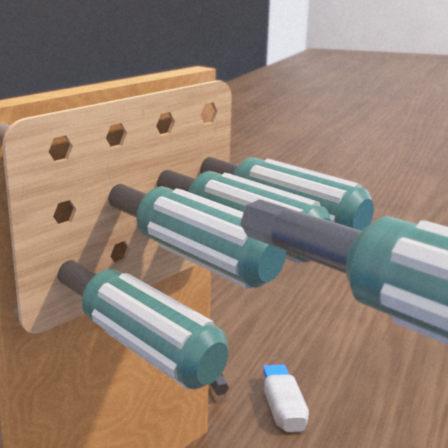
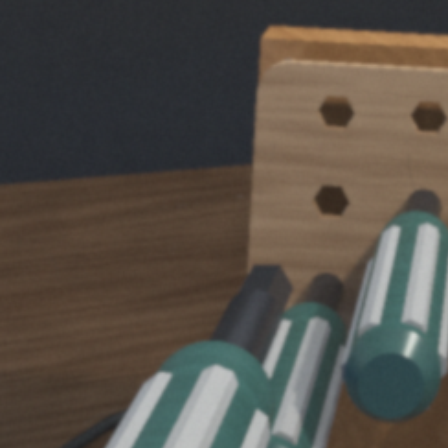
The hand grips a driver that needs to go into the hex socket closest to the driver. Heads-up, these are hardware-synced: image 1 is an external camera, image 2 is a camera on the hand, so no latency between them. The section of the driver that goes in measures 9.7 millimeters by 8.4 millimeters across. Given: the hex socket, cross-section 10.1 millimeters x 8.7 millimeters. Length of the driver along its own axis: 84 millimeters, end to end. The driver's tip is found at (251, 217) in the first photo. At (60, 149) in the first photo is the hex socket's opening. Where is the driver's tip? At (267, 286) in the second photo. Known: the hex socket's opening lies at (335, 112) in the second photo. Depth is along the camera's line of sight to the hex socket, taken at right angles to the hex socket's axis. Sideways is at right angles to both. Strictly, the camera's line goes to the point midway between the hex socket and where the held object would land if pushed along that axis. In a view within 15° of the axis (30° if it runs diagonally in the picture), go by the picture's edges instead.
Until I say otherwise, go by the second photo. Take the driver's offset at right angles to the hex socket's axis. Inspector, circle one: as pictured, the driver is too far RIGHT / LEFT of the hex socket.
Right

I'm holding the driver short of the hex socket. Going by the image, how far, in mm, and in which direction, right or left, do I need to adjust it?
1.8 mm, left

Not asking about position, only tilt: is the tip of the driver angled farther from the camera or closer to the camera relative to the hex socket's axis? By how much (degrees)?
Farther, 1°

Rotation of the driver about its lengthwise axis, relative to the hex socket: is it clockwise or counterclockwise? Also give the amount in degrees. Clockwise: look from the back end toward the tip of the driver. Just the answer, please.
Counterclockwise, 3°
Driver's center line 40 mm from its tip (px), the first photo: (408, 271)
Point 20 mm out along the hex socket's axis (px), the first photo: (95, 162)
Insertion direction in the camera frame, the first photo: [-0.63, -0.24, 0.74]
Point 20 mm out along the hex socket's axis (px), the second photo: (321, 144)
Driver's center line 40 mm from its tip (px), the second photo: (197, 435)
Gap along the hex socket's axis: 82.0 mm
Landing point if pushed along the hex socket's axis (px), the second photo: (342, 113)
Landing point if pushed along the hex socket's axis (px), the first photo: (65, 148)

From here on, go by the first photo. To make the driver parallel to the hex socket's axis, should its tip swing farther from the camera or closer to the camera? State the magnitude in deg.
Closer, 1°
